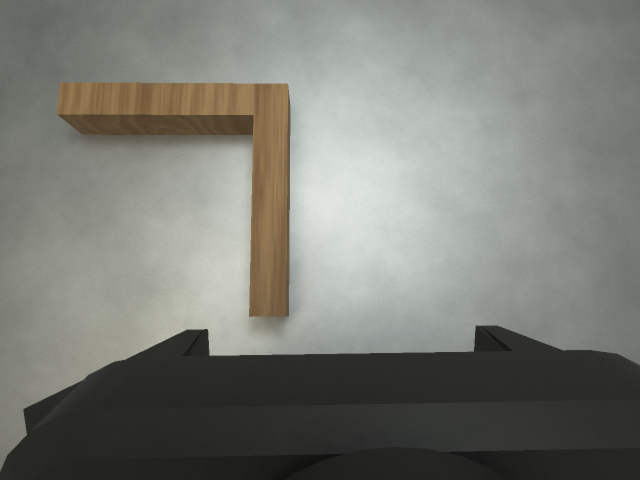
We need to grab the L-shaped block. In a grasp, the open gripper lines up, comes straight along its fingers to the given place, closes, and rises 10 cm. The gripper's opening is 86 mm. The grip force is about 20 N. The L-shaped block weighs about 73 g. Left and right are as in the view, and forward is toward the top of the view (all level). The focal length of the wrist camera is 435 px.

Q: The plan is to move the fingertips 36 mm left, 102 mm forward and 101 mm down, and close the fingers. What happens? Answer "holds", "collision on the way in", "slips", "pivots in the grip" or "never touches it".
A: holds
